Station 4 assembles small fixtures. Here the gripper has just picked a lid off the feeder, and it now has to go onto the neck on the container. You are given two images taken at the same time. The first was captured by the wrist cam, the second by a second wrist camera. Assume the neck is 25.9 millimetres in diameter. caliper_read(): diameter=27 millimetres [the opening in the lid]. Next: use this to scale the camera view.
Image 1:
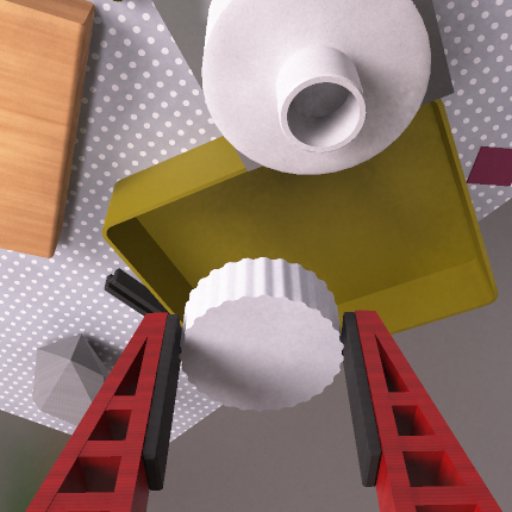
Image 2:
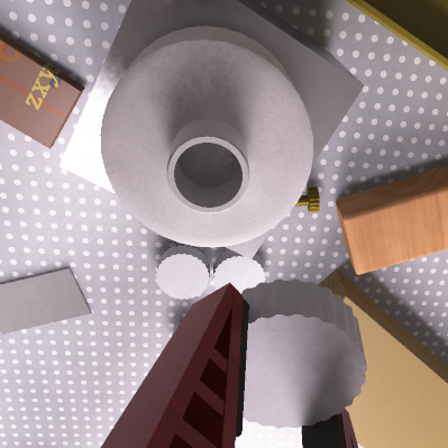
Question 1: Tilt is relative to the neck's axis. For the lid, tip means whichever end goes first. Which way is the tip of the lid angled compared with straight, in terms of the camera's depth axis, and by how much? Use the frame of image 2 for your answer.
Toward the camera, 4°

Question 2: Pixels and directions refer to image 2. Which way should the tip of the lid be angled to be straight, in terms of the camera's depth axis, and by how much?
Away from the camera, 4°

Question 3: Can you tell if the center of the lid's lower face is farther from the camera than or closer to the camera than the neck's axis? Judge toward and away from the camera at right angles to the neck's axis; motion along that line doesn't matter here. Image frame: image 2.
Farther

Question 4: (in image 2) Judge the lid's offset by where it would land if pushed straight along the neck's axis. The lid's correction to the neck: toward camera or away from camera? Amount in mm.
Toward camera, 12.5 mm.

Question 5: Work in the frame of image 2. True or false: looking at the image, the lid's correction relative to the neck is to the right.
False

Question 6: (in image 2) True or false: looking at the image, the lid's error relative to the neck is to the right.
True

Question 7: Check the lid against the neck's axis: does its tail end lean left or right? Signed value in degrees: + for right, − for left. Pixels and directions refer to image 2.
-5

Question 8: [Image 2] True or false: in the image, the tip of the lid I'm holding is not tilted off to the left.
True
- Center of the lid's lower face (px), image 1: (261, 318)
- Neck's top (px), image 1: (323, 116)
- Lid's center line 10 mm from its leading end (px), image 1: (261, 352)
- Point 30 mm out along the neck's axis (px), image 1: (335, 176)
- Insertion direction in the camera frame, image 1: [-0.04, -0.67, 0.74]
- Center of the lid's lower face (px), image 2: (286, 338)
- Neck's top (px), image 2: (208, 176)
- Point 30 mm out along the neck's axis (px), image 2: (206, 215)
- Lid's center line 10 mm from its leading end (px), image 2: (287, 371)
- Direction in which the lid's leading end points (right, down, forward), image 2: [-0.02, -0.59, 0.81]
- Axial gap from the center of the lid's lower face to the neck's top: 70.5 mm
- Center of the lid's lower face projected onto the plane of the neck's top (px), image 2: (264, 209)
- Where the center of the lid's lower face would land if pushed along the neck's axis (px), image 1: (256, 138)

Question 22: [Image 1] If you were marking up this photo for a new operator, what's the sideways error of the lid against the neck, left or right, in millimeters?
Left, 20.4 mm
